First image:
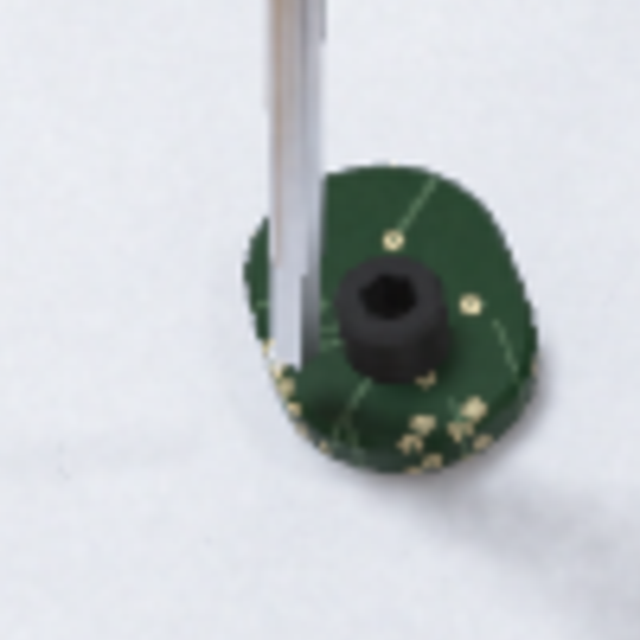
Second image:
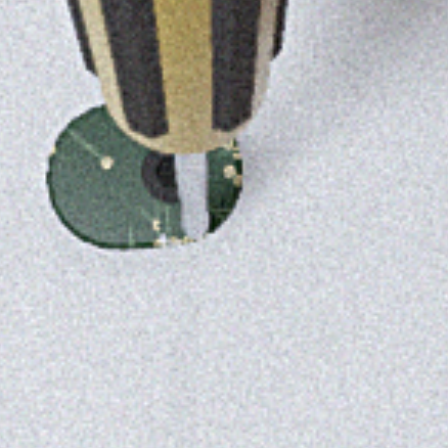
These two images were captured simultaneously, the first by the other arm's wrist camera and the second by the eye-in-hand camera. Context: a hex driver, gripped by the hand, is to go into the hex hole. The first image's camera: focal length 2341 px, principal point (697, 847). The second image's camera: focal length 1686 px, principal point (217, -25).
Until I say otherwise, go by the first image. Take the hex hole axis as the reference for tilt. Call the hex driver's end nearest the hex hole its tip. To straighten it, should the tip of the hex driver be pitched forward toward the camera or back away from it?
The tip should be pitched forward toward the camera.
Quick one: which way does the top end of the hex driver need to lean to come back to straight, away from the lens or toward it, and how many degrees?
Away from the lens, 2°
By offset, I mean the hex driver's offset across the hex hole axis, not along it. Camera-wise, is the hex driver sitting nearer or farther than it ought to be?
nearer
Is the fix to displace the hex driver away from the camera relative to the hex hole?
Yes
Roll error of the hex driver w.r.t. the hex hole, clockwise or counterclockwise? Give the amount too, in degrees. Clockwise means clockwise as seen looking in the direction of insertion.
Hard to tell from this view: somewhere between 27° clockwise and 1° counterclockwise. I'd look again from closer, or from another side.
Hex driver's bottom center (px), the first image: (295, 349)
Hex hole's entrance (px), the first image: (389, 296)
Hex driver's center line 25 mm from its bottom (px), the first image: (295, 85)
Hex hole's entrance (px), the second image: (170, 171)
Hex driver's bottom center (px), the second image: (195, 227)
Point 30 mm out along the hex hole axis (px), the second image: (152, 150)
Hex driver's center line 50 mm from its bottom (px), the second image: (188, 131)
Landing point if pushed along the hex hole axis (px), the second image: (195, 227)
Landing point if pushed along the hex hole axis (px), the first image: (296, 353)
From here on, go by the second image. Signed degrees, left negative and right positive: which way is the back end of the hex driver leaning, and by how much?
+2°
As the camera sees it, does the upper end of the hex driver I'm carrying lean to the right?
Yes
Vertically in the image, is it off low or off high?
Low
